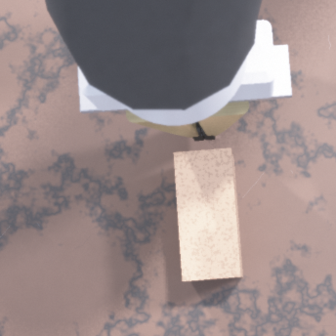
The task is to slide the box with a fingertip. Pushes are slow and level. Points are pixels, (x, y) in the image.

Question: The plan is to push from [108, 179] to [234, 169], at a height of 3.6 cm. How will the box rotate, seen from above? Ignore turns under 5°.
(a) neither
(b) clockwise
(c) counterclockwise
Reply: b
